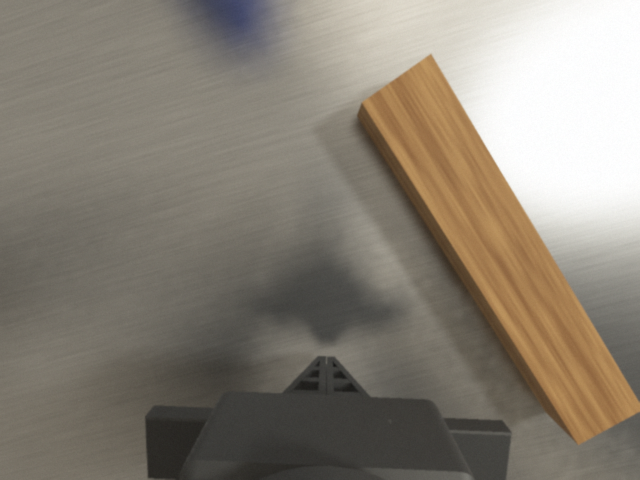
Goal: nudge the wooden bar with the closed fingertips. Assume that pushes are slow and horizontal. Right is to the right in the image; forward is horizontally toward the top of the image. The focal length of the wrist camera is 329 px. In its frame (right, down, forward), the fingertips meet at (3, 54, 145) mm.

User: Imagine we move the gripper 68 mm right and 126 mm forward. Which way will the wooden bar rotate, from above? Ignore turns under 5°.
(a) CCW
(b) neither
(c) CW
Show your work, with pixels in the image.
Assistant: The push goes from (326, 361) to (504, 54).
In the image, it goes mostly up.
The center of mass is at (496, 259).
The push's line passes left of the center of mass.
Pushing up, left of the center of mass, turns it clockwise.
Answer: c
